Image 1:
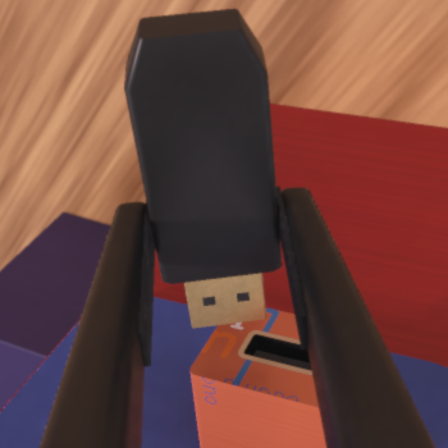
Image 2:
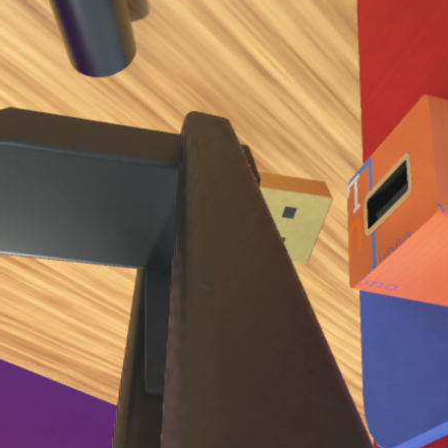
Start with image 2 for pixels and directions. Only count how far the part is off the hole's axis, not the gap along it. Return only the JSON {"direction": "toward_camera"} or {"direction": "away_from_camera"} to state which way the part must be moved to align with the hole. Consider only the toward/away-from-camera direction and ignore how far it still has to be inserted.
{"direction": "toward_camera"}

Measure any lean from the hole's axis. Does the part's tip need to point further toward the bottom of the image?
Yes

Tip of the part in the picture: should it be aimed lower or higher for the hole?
lower

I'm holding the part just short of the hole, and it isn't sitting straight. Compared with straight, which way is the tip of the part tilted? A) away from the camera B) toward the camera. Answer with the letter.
A

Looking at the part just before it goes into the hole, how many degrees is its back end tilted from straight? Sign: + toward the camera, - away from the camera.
+2.7°

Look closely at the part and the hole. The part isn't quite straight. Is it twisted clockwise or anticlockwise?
anticlockwise

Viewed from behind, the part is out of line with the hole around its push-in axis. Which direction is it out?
Counterclockwise

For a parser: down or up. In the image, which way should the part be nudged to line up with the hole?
up

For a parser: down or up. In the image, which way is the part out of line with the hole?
down

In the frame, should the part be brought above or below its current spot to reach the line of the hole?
Above
